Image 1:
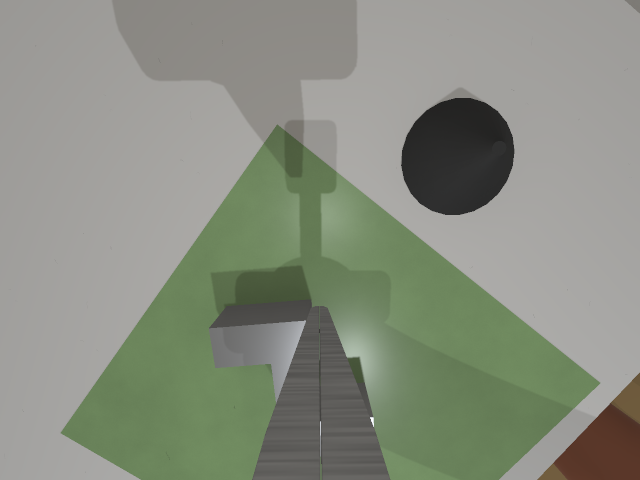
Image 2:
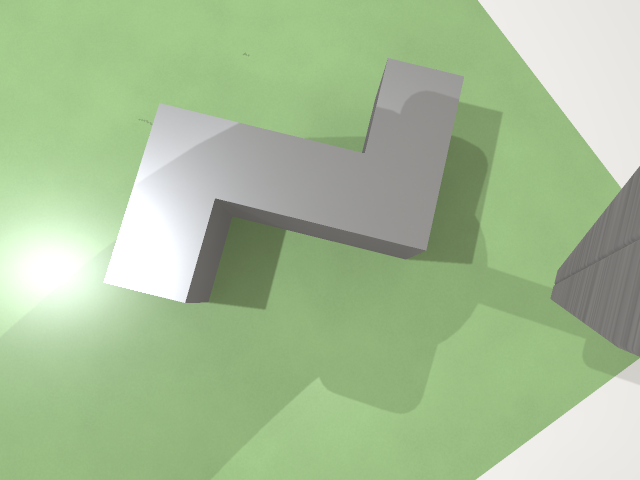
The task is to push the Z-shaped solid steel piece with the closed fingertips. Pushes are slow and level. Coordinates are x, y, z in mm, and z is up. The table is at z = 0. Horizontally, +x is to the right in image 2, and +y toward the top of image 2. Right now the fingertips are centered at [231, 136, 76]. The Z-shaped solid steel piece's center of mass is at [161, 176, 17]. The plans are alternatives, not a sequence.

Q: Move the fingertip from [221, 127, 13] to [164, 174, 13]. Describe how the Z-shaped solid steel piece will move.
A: It slides, and turns counterclockwise by about 20° (seen from above).

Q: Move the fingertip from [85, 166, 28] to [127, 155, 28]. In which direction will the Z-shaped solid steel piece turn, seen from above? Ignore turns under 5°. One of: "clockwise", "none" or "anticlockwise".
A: anticlockwise

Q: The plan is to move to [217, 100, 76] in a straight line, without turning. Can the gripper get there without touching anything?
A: Yes

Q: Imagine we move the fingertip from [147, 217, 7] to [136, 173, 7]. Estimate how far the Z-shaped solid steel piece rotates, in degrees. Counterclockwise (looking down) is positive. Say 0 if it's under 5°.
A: 25

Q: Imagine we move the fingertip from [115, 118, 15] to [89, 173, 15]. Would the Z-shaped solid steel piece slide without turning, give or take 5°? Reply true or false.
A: false

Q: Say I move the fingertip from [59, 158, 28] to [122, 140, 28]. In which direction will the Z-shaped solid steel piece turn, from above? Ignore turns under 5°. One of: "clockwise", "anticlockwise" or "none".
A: anticlockwise

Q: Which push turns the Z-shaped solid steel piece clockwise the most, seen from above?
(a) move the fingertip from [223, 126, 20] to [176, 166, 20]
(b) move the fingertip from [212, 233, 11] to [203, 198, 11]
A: (b)

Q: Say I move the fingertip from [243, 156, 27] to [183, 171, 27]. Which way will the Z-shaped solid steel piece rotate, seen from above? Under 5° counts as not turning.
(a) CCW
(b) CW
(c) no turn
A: c

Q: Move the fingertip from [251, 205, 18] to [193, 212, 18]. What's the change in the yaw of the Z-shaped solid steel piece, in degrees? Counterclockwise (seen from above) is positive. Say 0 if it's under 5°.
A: 15
